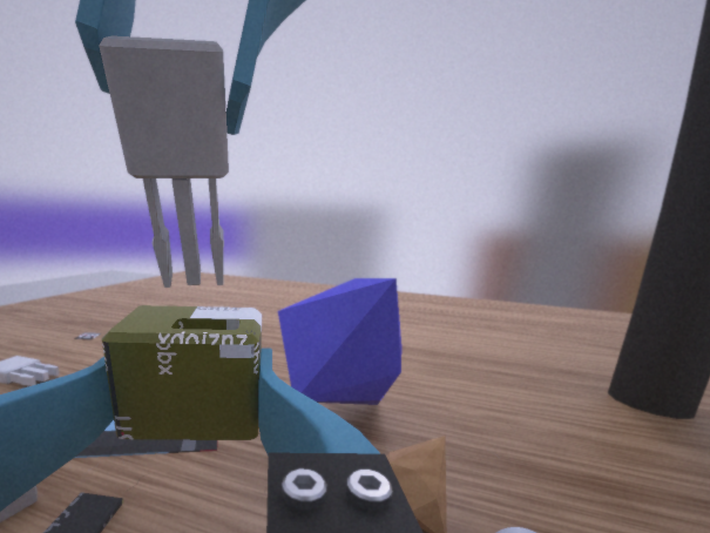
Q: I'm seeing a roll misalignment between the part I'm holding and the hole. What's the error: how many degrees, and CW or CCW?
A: 8.1° CCW
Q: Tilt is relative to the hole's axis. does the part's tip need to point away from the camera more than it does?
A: no
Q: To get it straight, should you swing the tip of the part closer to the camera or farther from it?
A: closer
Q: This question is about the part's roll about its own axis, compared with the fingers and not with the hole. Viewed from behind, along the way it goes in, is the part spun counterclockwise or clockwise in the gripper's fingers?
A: counterclockwise
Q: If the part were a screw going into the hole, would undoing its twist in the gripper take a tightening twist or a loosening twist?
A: It would take a tightening twist of 5.2 degrees.
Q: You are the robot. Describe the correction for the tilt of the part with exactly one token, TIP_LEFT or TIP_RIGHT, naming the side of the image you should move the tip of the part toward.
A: TIP_LEFT
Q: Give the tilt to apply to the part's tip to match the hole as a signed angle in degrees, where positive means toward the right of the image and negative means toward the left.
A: -3.4°
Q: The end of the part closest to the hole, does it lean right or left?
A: It leans right.
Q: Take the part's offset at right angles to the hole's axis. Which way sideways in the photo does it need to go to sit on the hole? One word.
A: right
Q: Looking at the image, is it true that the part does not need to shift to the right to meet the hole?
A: No
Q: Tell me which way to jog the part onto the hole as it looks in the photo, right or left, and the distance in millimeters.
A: Right, 3 millimeters
